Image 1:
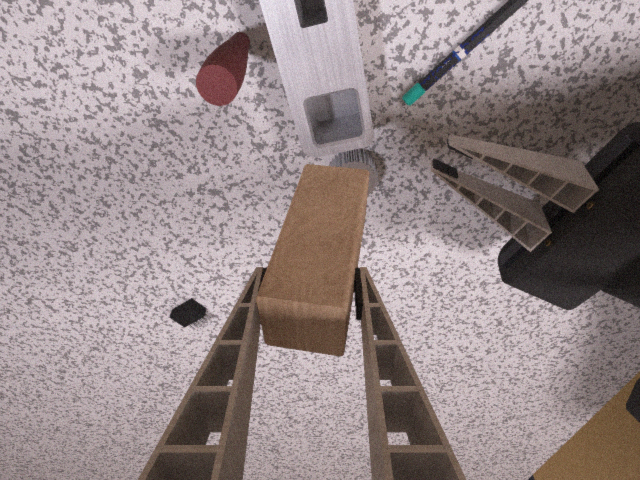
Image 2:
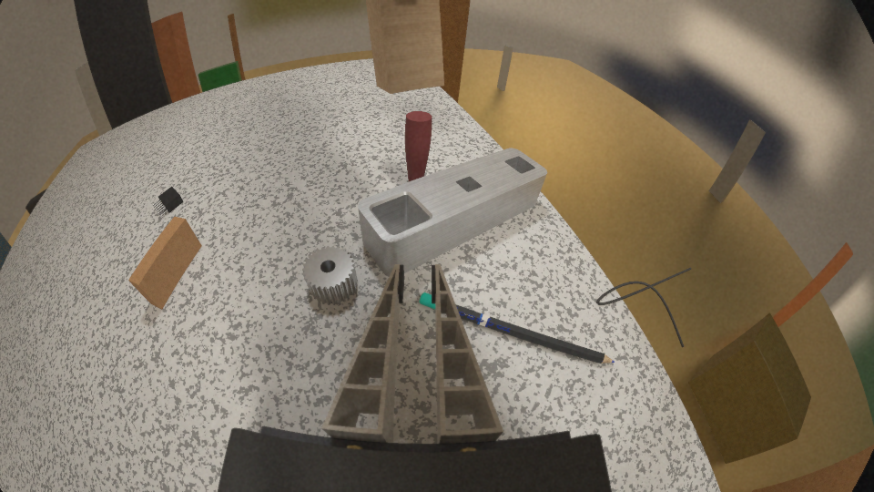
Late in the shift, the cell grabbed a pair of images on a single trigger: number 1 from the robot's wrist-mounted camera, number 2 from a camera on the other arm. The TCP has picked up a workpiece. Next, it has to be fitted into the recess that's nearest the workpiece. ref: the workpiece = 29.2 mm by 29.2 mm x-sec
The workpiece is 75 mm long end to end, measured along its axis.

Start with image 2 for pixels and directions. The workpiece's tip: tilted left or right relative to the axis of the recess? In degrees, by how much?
right, 7°
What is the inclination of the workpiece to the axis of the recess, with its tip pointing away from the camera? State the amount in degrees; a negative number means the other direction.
-8
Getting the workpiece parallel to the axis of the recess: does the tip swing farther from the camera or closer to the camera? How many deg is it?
farther, 8°
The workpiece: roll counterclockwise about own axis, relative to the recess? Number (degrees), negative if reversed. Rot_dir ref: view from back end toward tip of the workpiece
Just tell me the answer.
-13
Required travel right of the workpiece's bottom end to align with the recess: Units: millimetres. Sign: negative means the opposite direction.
-4
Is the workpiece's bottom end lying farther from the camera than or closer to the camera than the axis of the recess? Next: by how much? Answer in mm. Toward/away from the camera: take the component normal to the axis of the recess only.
farther, 3 mm
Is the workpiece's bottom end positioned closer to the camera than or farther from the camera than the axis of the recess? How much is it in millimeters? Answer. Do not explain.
farther, 3 mm
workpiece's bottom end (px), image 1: [336, 192]
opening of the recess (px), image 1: [335, 119]
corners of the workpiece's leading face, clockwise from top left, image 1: [304, 163], [369, 169], [365, 219], [306, 213]
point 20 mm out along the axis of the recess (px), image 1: [335, 133]
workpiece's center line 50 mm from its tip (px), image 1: [316, 273]
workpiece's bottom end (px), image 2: [408, 85]
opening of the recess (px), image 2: [400, 211]
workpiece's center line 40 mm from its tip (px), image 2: [401, 13]
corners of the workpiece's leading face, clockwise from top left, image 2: [376, 86], [424, 78], [445, 85], [390, 94]
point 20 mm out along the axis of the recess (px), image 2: [400, 189]
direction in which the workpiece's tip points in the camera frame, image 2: [0.07, 0.75, 0.66]
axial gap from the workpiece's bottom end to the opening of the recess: 90 mm
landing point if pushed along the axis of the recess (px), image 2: [405, 208]
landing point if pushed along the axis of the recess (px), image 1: [332, 112]
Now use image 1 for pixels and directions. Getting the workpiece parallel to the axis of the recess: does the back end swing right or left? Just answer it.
right
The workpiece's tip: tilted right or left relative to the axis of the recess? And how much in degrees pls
right, 10°
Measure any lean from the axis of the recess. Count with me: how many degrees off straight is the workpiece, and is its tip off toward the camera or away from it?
4 degrees, toward the camera.
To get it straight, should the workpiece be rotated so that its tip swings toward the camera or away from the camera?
Away from the camera
